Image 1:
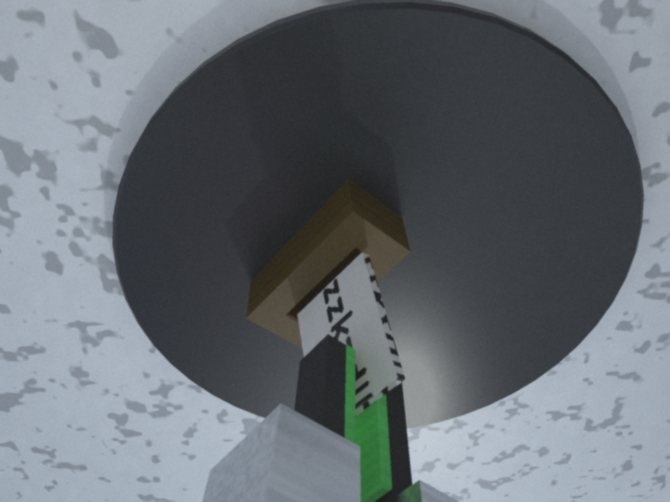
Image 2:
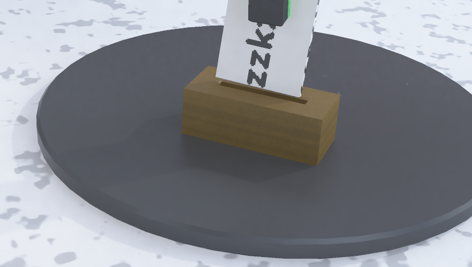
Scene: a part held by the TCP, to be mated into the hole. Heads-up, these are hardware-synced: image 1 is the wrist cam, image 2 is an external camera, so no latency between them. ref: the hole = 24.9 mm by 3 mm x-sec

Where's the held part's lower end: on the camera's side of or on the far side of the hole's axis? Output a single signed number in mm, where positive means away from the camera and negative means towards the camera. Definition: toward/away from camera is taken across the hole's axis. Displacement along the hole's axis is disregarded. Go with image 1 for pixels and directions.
-0.8
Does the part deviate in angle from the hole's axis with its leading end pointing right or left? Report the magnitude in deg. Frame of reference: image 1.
7° left
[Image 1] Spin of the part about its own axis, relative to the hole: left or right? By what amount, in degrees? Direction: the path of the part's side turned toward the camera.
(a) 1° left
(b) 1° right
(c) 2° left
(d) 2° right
c
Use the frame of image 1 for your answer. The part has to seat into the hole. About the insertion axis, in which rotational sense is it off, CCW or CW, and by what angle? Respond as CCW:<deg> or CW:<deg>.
CCW:2
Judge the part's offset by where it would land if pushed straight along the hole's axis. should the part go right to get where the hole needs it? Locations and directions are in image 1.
no
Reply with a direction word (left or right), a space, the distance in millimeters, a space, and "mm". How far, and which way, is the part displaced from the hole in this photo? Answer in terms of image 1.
right 1.5 mm
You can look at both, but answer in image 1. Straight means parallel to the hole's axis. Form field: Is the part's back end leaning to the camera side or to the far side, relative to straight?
The back end leans 9° to the far side.
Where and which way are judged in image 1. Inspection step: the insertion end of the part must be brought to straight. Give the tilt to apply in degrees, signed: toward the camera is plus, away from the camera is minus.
-9°
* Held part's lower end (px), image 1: (331, 285)
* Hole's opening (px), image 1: (325, 286)
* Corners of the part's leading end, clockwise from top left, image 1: (297, 313), (362, 251), (369, 254), (304, 316)
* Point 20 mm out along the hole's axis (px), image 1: (328, 350)
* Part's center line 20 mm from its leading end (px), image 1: (347, 358)
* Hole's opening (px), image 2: (262, 91)
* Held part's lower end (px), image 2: (257, 86)
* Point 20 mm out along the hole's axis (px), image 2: (268, 22)
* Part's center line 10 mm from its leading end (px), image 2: (264, 51)
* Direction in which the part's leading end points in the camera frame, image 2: [-0.16, 0.94, 0.31]
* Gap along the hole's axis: 0.8 mm
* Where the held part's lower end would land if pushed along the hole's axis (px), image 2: (257, 89)
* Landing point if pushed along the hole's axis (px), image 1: (331, 283)
